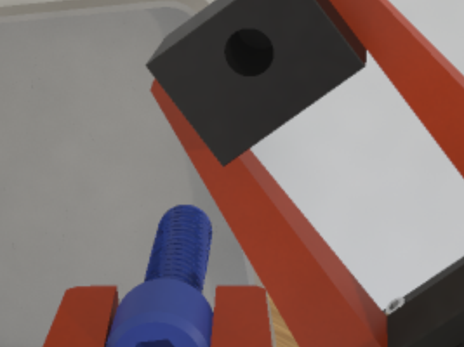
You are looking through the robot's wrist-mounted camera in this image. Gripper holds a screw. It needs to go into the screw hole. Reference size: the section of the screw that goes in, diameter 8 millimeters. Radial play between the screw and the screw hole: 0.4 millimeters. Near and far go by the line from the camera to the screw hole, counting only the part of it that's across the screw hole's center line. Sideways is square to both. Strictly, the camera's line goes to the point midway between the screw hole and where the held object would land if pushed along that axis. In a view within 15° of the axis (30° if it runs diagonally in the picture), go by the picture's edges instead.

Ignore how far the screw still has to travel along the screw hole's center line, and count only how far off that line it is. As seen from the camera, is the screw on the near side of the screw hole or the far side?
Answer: far

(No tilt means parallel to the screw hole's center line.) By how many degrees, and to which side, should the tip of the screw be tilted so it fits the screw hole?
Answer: 5° to the right

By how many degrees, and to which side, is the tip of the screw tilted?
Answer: 5° to the left

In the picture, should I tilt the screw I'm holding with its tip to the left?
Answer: No
